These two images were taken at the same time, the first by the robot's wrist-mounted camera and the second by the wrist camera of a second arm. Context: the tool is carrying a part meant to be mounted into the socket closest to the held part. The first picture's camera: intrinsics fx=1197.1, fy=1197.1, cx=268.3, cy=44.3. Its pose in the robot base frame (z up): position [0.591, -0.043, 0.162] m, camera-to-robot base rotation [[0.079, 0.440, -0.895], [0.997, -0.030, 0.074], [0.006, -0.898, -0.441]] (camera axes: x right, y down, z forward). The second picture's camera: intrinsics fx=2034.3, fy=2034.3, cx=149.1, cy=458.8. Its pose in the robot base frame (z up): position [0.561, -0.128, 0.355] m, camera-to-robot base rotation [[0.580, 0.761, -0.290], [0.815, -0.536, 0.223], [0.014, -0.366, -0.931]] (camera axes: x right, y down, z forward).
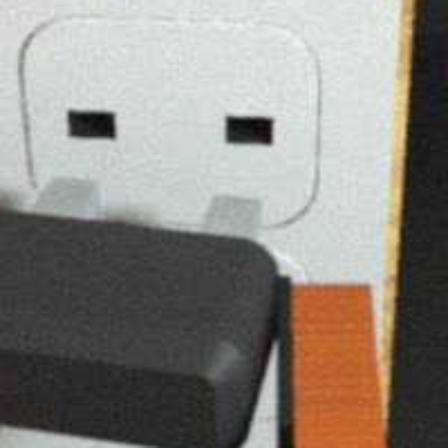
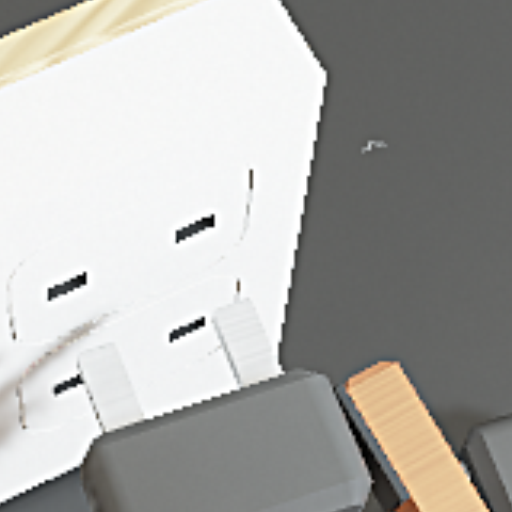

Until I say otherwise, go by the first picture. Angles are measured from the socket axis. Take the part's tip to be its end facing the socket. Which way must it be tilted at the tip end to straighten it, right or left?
left

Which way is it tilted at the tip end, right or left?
right

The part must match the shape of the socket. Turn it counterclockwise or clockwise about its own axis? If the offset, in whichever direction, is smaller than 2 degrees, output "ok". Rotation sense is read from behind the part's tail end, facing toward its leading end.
ok

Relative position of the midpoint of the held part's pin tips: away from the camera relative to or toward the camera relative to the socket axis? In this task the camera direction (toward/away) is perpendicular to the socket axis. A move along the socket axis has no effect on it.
away
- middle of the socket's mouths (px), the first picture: [170, 127]
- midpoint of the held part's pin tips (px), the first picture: [157, 198]
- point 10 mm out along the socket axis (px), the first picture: [160, 165]
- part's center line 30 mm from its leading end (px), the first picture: [84, 346]
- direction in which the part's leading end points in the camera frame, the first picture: [0.19, -0.43, 0.88]
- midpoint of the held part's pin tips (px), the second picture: [162, 329]
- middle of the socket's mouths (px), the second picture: [131, 257]
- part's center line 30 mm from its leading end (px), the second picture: [233, 503]
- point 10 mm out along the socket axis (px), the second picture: [161, 310]
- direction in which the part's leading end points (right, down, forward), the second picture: [-0.34, -0.87, 0.34]
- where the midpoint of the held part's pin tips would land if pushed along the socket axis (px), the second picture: [129, 270]
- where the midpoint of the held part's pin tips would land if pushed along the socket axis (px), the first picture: [169, 153]

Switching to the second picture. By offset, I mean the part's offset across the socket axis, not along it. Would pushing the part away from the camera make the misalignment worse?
Yes

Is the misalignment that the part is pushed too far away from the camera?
Yes

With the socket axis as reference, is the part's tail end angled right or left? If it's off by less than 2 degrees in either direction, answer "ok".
left
